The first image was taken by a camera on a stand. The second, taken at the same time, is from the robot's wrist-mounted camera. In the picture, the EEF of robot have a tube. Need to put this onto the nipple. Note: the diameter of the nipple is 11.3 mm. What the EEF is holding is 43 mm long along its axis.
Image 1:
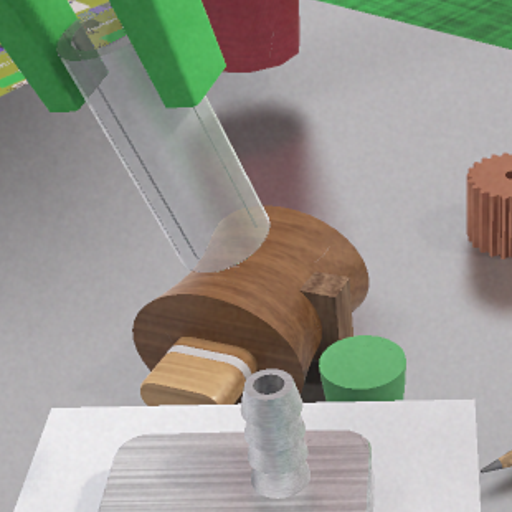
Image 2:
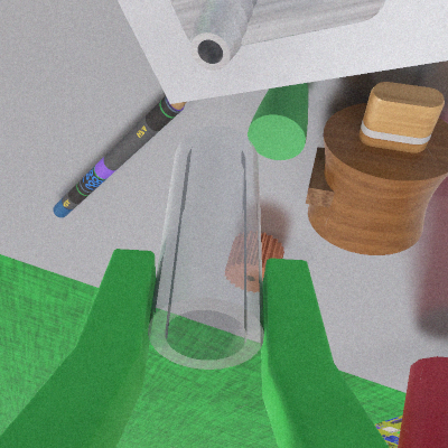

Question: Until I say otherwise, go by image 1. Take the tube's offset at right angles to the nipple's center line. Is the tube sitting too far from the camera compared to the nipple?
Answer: Yes

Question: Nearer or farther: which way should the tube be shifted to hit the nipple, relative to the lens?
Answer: Nearer

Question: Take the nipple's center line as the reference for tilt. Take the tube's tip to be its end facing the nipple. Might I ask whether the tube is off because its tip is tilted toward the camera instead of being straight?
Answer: No

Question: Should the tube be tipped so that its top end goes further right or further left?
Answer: right

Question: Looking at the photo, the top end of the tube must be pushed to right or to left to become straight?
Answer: right

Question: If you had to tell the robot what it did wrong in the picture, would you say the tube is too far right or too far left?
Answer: I'd say it's too far left.
